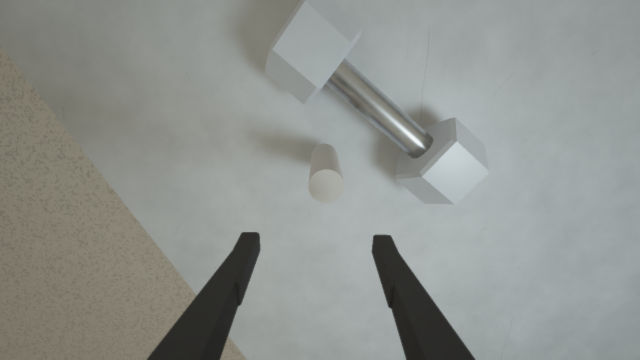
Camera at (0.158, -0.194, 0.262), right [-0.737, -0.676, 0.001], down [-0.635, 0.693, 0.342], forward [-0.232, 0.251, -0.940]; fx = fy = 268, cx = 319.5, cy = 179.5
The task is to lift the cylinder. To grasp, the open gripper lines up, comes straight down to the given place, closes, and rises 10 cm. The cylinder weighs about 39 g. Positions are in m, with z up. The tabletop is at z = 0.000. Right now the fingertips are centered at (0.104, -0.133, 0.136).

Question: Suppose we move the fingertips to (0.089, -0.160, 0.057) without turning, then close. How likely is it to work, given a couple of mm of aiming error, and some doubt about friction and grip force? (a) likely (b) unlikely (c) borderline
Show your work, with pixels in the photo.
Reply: Open fingertips: (315, 176) and (390, 177)
Their height above the table: 0.057 m
Way in: a finger hits the cylinder at (311, 195).
Answer: b

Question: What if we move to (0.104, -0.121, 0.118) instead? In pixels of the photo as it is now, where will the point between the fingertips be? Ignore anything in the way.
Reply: (303, 238)

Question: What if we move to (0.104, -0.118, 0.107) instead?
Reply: (301, 232)
